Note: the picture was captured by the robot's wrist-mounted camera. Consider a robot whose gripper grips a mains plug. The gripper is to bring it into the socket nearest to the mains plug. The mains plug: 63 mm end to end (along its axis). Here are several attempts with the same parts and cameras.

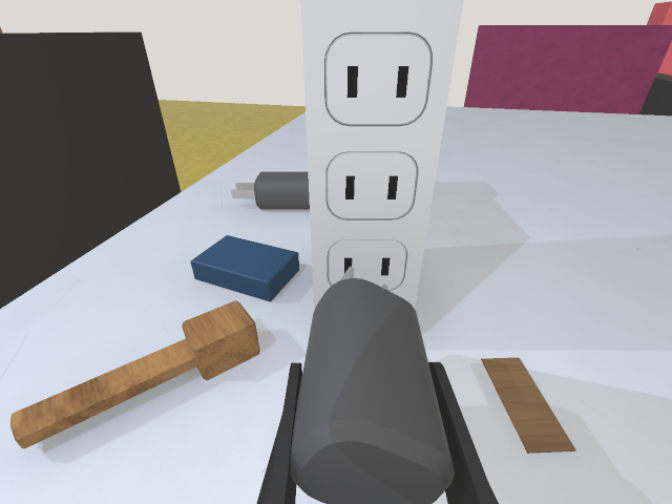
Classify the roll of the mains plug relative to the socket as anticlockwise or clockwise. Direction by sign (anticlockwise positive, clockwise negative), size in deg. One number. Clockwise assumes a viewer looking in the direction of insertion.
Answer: -29

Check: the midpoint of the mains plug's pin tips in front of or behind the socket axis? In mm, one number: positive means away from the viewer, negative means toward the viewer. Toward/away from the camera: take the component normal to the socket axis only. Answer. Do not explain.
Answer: 1.2

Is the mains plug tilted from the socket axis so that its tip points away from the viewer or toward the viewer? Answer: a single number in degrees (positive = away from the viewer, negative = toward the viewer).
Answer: 5

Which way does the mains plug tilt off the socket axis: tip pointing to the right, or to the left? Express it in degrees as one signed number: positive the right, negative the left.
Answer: 3

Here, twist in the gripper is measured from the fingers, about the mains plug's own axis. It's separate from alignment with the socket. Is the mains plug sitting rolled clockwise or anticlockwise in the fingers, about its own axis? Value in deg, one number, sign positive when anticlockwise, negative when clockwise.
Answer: -29

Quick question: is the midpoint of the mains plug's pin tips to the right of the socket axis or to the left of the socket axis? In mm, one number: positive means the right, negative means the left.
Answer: -1.7

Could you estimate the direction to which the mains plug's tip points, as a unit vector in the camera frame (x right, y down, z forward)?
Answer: [0.05, -0.47, 0.88]

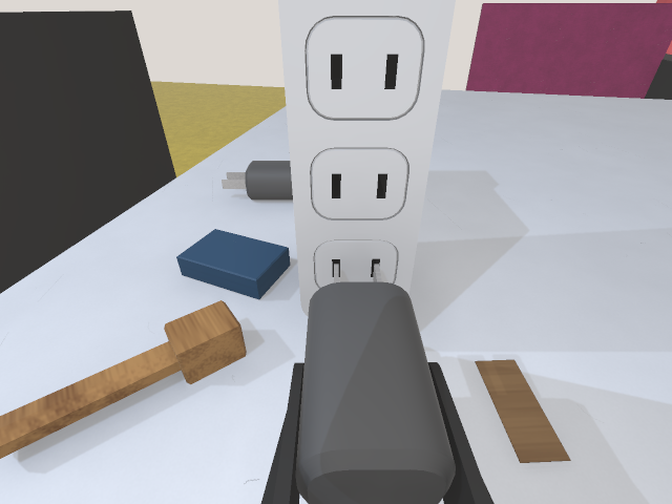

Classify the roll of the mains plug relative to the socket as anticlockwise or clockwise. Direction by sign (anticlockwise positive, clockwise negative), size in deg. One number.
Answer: 0

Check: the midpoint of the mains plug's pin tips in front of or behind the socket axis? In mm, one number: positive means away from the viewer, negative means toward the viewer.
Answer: 0.0

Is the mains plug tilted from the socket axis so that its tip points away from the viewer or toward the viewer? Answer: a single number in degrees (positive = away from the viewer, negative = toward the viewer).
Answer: 0

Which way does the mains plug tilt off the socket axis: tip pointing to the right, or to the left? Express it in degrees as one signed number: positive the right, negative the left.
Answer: 0

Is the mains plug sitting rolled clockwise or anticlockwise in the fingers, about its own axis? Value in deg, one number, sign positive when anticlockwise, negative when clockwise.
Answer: 0

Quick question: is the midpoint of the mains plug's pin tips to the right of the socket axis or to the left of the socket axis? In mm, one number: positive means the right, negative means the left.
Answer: 0.0

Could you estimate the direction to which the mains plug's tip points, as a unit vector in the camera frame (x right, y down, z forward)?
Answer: [-0.01, -0.57, 0.82]

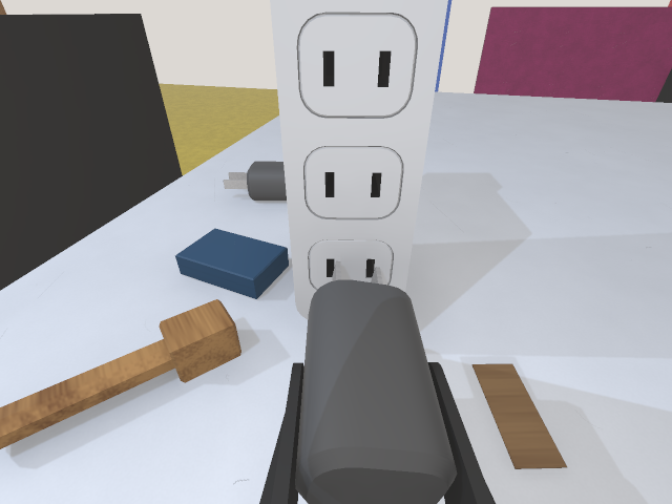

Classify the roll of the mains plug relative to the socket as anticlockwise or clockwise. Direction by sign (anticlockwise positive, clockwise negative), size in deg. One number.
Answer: -11

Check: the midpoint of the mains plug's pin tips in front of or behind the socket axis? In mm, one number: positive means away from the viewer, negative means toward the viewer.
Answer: 0.7

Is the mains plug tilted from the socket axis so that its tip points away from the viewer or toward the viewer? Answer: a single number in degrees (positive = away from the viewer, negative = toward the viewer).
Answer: 0

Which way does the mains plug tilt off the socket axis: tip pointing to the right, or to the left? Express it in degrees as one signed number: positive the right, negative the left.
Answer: -1

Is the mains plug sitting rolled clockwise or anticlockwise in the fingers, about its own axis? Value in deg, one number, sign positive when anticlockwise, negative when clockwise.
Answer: -11

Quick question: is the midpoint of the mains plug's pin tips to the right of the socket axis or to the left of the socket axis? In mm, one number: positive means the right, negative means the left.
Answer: 1.7

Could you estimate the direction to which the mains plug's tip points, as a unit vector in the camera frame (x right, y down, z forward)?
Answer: [-0.01, -0.57, 0.82]

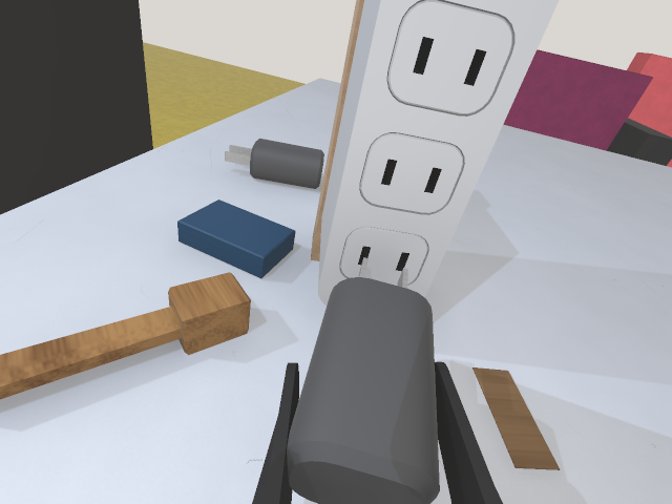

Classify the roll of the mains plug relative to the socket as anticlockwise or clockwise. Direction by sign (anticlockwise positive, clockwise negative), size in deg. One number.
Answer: 0

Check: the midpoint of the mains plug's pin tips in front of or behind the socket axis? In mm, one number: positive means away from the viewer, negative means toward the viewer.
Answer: 1.8

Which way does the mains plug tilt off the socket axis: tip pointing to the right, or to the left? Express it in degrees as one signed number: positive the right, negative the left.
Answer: 11

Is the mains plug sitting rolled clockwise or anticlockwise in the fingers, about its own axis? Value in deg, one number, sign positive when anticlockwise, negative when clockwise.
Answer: -11

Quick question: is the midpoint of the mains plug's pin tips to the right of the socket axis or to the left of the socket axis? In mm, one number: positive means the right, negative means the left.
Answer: -0.7

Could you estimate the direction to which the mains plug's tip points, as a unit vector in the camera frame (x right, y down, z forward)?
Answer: [0.19, -0.58, 0.79]

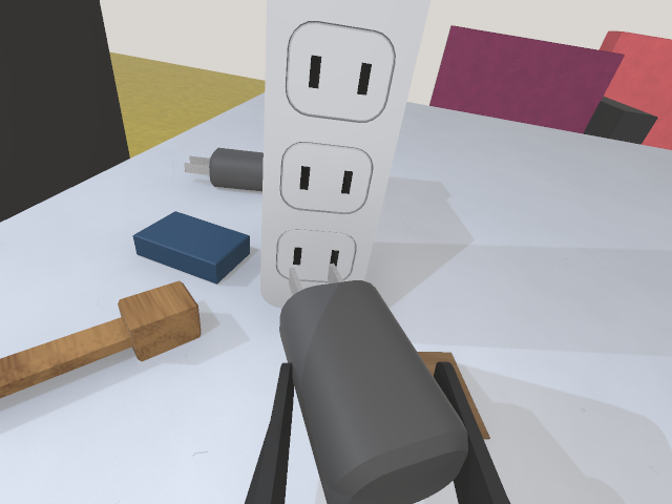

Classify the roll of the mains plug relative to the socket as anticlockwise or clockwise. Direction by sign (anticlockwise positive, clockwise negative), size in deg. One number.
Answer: 1

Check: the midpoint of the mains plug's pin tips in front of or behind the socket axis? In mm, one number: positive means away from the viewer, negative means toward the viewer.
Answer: -2.3

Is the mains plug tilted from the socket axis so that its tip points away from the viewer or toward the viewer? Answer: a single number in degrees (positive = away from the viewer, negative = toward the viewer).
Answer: -1

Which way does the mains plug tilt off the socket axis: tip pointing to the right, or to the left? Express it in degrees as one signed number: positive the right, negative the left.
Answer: -15

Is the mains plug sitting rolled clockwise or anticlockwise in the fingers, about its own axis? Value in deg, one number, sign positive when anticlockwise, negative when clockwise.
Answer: -7

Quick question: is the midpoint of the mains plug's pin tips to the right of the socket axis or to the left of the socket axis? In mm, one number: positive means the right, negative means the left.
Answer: -1.7

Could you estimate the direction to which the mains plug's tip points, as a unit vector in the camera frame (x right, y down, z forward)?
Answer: [-0.33, -0.56, 0.76]
